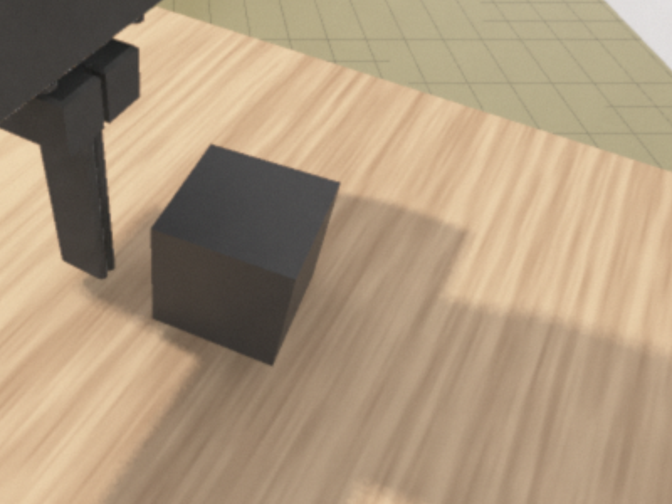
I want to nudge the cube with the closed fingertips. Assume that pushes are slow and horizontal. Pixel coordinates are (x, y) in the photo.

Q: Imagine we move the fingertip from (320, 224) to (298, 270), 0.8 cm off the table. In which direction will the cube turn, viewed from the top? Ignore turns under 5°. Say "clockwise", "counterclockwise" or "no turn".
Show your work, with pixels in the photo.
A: In the photo, it goes mostly down.
The center of mass is at (241, 254). Projected to the push's height, it's at (237, 282).
The push's line passes right of the center of mass.
Pushing down, right of the center of mass, turns it clockwise.
Answer: clockwise
